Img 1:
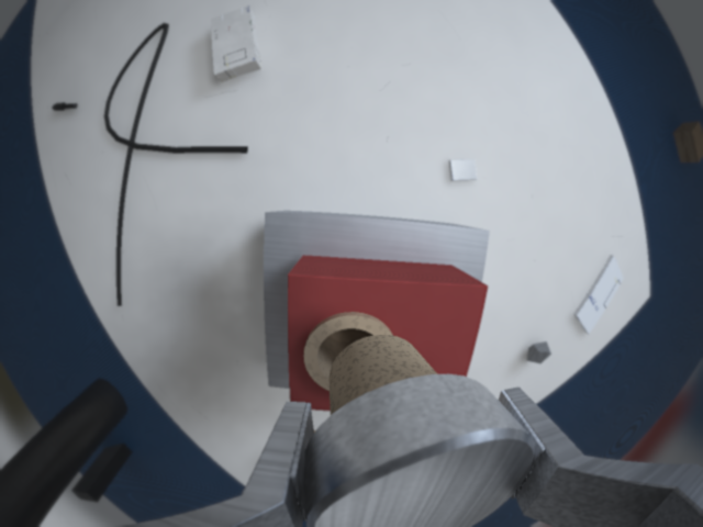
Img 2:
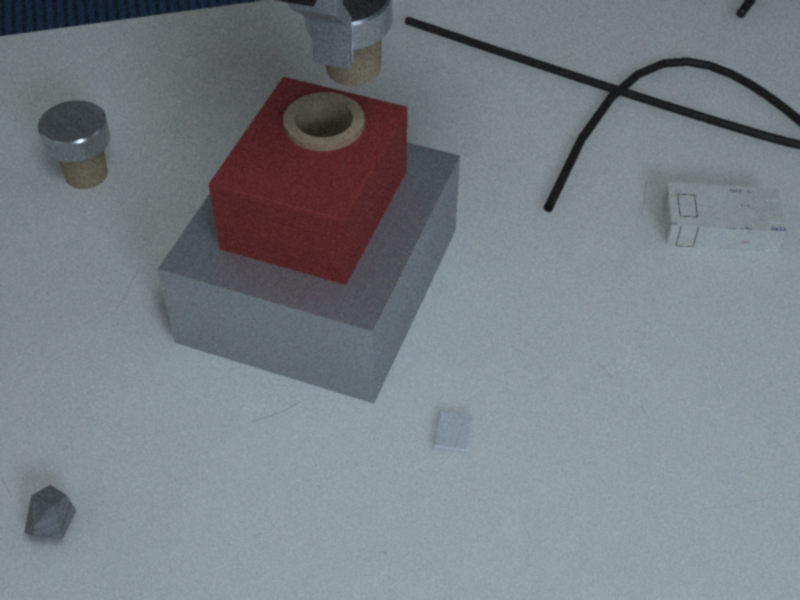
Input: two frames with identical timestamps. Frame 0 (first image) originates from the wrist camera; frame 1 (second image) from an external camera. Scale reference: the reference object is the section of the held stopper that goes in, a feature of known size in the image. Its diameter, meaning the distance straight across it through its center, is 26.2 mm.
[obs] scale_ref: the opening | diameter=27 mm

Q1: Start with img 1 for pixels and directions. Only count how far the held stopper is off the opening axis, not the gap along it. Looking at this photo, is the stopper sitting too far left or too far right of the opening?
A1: It's sitting too far right.
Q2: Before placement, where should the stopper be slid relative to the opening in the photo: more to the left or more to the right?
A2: It should be slid more to the left.
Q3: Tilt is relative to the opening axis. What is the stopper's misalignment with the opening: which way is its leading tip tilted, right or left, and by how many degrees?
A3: Left, 6.2 degrees
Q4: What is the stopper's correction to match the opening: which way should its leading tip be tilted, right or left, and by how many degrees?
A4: Right, 6.2 degrees
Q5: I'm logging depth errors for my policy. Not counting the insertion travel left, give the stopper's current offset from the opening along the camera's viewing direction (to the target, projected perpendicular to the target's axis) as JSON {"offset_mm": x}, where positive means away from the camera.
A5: {"offset_mm": -16.5}
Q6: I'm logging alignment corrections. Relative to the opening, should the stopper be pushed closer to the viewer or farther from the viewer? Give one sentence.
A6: It should be pushed farther from the viewer.
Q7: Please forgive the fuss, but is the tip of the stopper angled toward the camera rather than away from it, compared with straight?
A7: Yes
